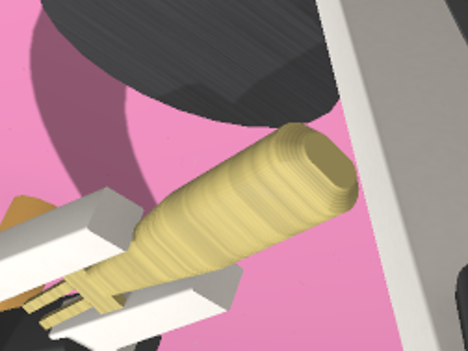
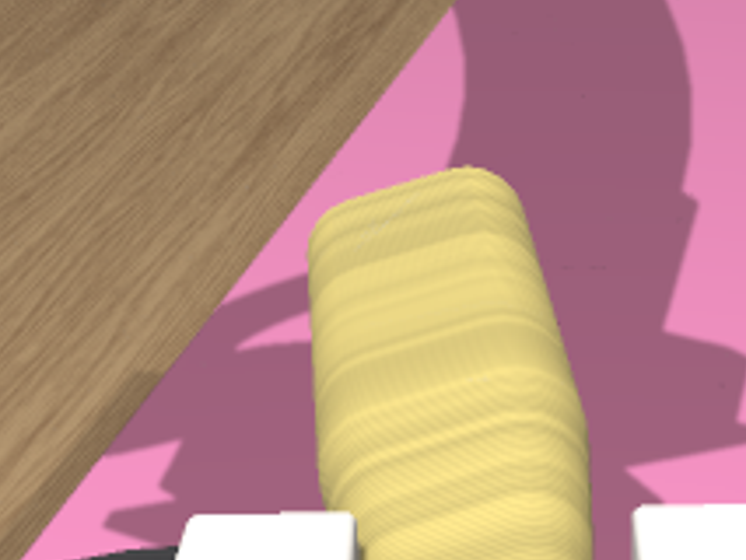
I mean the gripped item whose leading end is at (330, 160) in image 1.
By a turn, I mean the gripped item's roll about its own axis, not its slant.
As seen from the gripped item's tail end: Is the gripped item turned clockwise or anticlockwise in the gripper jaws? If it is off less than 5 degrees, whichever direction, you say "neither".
anticlockwise
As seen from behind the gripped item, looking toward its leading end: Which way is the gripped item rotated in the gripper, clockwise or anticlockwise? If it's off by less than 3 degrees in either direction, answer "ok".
anticlockwise
